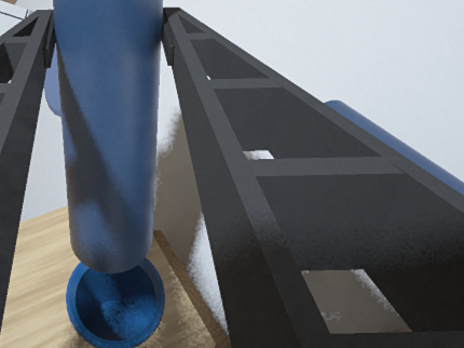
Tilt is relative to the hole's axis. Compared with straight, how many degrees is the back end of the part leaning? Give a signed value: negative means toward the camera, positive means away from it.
+2.4°
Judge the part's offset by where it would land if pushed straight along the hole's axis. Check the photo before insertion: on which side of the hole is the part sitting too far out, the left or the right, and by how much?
The left, 1 mm
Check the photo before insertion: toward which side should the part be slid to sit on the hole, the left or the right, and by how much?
The right, 1 mm
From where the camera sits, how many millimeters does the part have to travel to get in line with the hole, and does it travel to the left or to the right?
1 mm, to the right
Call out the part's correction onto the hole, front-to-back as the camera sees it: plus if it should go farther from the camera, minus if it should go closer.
-5 mm
